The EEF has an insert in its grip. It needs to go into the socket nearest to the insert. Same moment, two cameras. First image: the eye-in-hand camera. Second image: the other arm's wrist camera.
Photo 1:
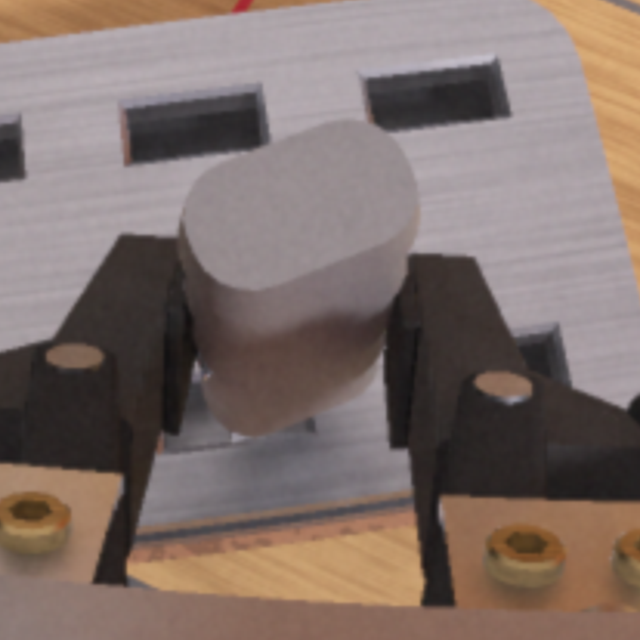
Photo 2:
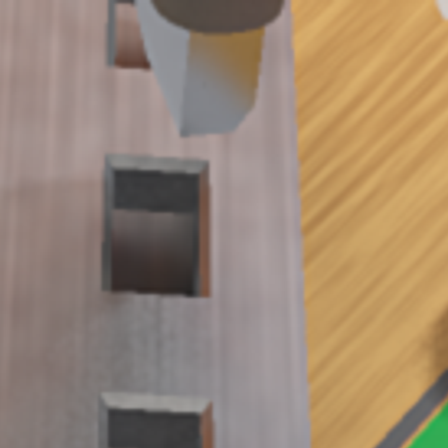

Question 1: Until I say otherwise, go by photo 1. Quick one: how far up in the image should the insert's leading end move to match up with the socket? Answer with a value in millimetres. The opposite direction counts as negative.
1.4

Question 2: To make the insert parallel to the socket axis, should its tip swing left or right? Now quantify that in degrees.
0.0°

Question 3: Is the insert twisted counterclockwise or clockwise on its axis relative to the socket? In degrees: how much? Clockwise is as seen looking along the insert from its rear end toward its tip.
counterclockwise, 14.8°

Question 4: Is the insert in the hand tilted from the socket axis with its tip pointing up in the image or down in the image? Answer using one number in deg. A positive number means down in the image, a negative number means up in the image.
0.0

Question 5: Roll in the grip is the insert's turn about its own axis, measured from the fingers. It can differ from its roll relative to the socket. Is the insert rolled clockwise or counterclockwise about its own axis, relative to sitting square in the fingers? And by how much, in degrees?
counterclockwise, 26.8°
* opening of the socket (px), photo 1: [231, 407]
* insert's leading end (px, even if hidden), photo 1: [287, 398]
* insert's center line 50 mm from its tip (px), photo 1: [296, 268]
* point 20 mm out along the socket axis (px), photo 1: [228, 368]
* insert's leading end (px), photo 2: [189, 93]
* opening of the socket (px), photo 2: [156, 224]
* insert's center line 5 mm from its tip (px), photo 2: [193, 50]
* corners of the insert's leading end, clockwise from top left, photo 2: [146, 55], [198, 50], [233, 132], [180, 137]
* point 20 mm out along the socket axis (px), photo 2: [173, 56]
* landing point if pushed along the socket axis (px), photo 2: [180, 180]
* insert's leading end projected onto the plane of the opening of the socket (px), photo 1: [286, 417]

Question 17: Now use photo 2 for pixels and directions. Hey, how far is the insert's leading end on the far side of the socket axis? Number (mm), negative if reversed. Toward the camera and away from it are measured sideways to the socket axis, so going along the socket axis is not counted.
7.2
